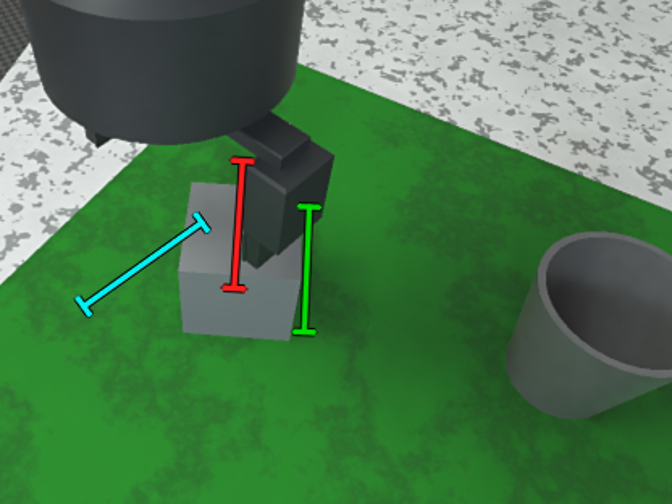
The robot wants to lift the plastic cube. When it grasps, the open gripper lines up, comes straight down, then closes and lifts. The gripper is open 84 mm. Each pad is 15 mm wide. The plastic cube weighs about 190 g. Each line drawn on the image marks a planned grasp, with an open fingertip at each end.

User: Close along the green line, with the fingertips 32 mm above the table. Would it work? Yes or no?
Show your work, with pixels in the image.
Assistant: Open fingertips: (304, 332) and (309, 206)
Way in: clear.
The fingers overlap it by 27 mm from their tips.
Width at the pads: 58 mm
Once gripped, the pads press on it about 10° from head-on.
Weight: about 190 g
Center of mass: (241, 262), 30 mm horizontally from the middle of where it's gripped
The pads can hold that.
Answer: Yes
